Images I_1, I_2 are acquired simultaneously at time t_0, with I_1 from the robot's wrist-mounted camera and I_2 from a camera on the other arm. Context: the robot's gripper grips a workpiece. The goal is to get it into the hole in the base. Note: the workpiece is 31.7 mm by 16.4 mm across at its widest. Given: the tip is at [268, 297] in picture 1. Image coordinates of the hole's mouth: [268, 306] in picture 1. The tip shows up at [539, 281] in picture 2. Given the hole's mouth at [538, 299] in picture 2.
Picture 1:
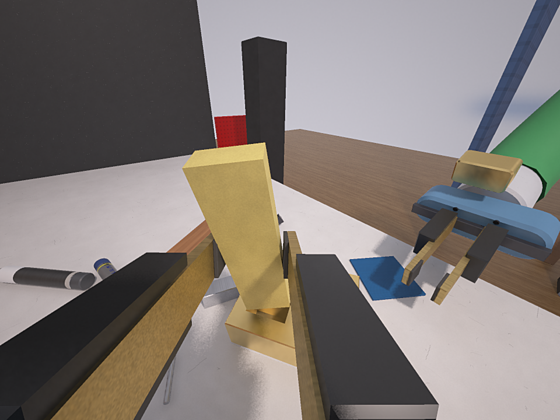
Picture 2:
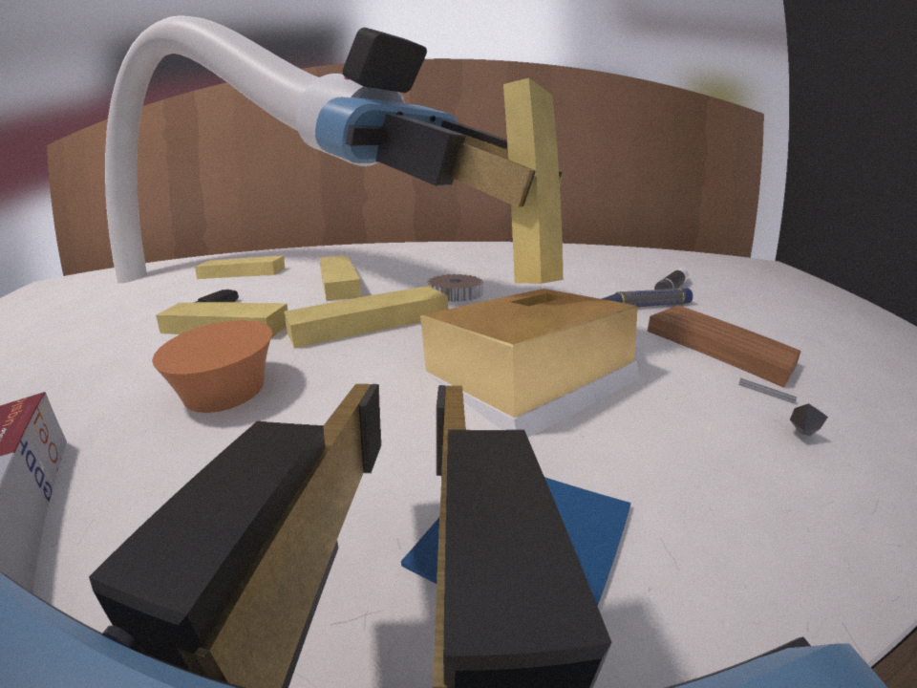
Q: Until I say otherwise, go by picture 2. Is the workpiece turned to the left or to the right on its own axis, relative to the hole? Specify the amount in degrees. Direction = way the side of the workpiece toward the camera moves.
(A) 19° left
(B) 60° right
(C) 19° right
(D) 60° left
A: C

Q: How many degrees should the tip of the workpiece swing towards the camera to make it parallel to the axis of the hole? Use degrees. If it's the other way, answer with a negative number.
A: -6

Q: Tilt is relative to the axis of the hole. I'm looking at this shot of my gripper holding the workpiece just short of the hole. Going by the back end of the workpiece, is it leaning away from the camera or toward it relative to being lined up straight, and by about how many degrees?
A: Away from the camera, 6°
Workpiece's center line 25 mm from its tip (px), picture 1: [263, 279]
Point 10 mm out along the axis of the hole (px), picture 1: [267, 300]
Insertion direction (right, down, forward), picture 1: [0.02, 0.80, 0.59]
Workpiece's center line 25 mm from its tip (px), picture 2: [538, 238]
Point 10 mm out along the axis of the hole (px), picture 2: [538, 282]
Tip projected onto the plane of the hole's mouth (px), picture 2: [540, 299]
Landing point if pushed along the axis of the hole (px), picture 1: [269, 305]
